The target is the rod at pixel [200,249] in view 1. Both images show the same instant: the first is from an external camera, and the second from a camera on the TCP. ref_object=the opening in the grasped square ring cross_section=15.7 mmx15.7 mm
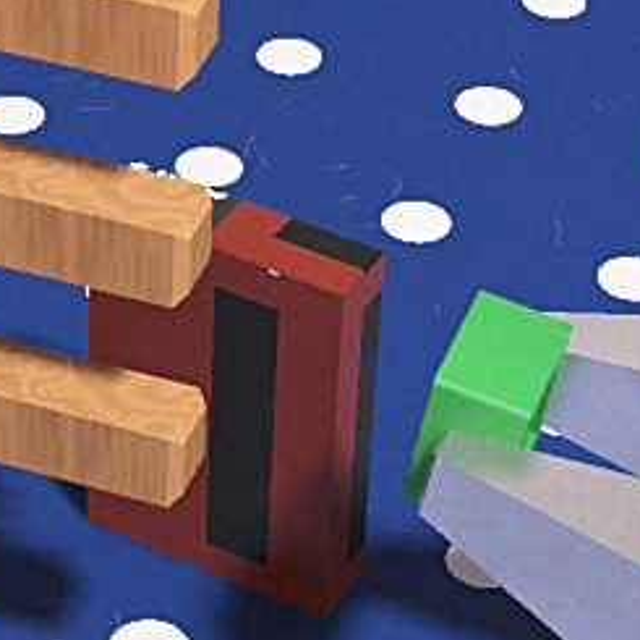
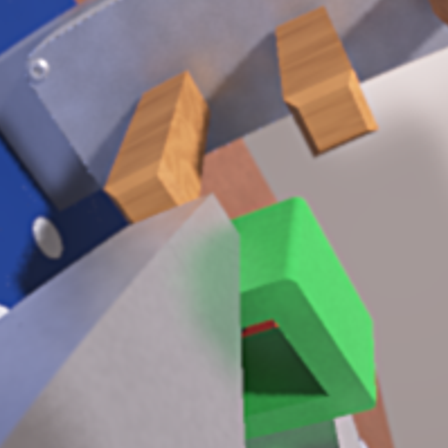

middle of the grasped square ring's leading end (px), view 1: (440, 391)
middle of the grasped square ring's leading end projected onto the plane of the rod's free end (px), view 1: (199, 331)
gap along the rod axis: 41 mm
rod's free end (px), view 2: (333, 118)
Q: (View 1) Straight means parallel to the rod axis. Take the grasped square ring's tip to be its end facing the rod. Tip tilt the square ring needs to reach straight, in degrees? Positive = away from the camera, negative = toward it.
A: +5°
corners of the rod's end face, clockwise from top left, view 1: (212, 204), (210, 257), (188, 294), (189, 240)
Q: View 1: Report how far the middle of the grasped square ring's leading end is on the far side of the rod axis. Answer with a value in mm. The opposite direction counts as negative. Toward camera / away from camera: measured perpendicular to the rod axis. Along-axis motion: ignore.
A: 12
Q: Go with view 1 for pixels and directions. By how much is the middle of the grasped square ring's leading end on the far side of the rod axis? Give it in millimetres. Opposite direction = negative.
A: 12
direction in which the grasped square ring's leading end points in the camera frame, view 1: [-0.91, -0.34, 0.24]
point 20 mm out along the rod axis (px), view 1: (317, 277)
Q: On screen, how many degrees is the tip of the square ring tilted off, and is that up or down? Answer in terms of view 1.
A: 7°, up
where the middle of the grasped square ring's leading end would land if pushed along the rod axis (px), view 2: (255, 159)
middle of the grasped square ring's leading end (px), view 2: (259, 289)
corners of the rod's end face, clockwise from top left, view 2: (297, 107), (348, 84), (368, 129), (319, 151)
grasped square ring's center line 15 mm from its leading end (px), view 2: (248, 368)
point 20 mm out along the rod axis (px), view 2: (347, 165)
